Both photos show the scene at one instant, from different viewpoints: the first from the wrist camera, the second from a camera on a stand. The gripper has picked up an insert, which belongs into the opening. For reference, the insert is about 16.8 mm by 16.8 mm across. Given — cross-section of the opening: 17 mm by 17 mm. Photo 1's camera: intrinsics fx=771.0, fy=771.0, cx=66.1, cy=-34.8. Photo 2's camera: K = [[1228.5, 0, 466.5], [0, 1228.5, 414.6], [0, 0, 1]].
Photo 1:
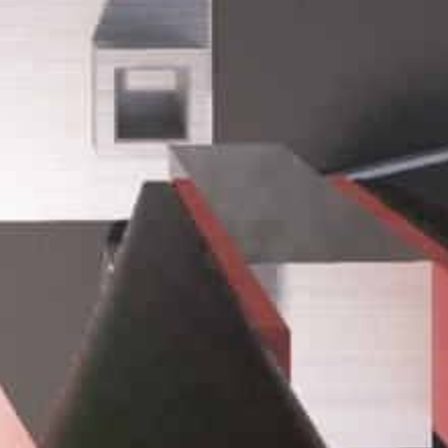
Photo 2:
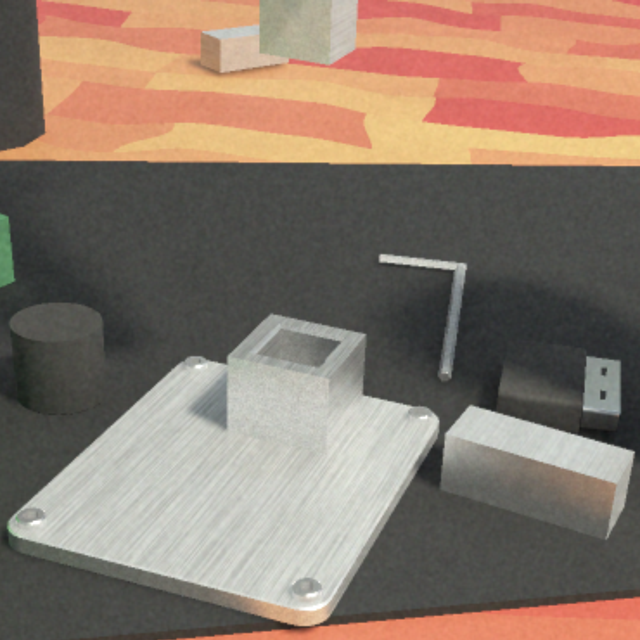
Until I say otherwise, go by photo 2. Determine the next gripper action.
It's lined up and straight, so push it straight in.
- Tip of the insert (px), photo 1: (224, 200)
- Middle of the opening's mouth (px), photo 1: (152, 104)
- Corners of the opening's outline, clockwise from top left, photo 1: (117, 70), (186, 70), (186, 139), (117, 139)
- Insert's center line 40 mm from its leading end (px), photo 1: (320, 330)
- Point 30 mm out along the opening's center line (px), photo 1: (172, 132)
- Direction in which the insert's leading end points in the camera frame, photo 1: [-0.03, -0.01, 1.00]
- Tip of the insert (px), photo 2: (308, 51)
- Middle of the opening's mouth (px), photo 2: (298, 344)
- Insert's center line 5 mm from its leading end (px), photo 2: (308, 28)
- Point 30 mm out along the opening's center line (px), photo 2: (302, 237)
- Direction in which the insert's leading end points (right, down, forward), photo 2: [-0.10, 0.86, 0.50]
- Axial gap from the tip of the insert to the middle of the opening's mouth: 75.6 mm
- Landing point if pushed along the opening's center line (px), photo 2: (298, 345)
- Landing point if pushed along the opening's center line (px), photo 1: (152, 105)
